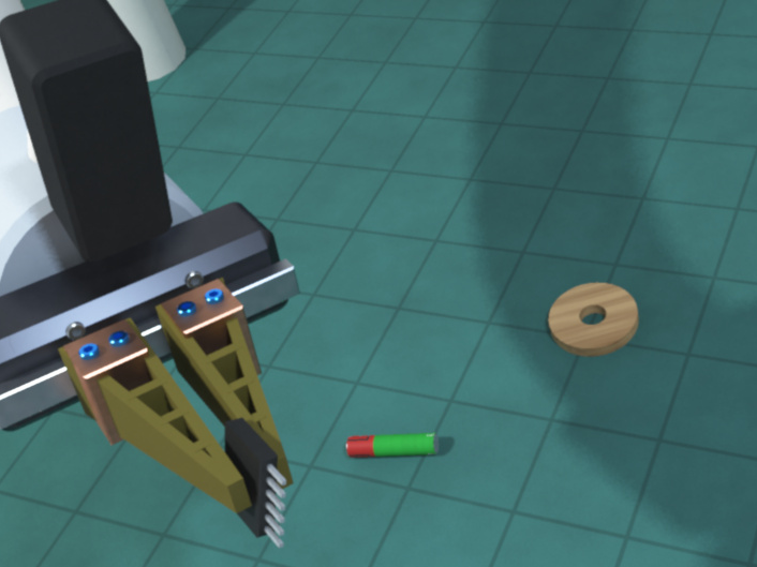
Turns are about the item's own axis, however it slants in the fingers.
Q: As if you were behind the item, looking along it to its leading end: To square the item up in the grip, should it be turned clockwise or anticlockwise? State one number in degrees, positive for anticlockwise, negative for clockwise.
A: -17
